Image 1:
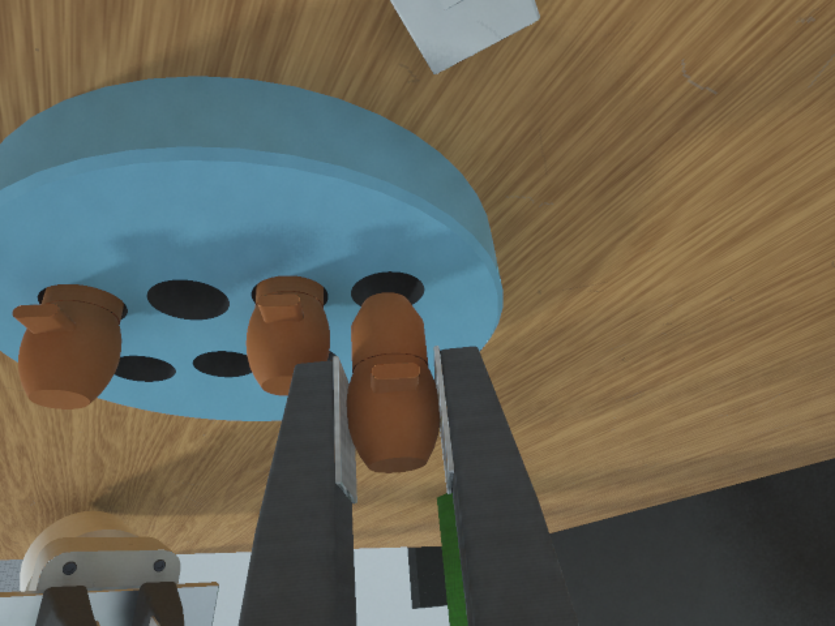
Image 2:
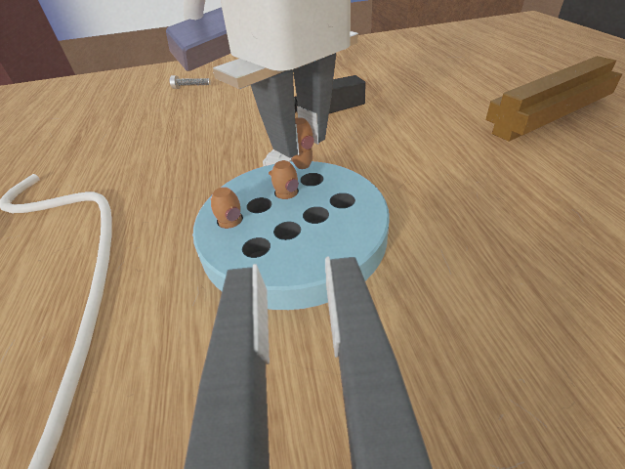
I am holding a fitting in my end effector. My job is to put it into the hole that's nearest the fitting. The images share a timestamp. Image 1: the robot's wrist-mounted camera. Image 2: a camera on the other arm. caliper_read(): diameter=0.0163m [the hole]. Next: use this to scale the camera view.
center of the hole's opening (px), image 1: (387, 292)
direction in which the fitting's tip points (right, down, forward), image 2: [0.07, 0.73, 0.68]
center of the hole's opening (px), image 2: (311, 179)
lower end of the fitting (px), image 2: (303, 165)
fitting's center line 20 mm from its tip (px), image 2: (300, 139)
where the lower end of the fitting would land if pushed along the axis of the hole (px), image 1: (383, 272)
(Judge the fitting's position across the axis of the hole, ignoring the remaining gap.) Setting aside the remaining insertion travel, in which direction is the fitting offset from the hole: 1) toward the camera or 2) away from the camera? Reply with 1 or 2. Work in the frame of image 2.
2
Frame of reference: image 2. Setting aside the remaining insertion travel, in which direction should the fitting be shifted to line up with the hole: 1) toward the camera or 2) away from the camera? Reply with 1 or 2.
1
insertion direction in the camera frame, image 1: [-0.09, -0.86, 0.50]
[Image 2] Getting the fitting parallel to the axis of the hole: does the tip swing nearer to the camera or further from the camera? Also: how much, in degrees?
0°
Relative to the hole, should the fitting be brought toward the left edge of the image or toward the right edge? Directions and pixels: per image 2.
It should be brought toward the right edge.
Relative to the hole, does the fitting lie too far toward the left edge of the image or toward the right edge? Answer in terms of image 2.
It lies too far toward the left edge.
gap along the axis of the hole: 8 mm
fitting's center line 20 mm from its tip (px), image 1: (392, 398)
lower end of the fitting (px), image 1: (385, 305)
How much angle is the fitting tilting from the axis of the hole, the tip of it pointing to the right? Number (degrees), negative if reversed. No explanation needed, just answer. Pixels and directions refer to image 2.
0
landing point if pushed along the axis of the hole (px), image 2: (304, 175)
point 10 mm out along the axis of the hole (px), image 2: (310, 166)
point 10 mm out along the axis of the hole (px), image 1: (390, 332)
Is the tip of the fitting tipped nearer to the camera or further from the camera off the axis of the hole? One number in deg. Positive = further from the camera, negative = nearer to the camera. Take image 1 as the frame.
0
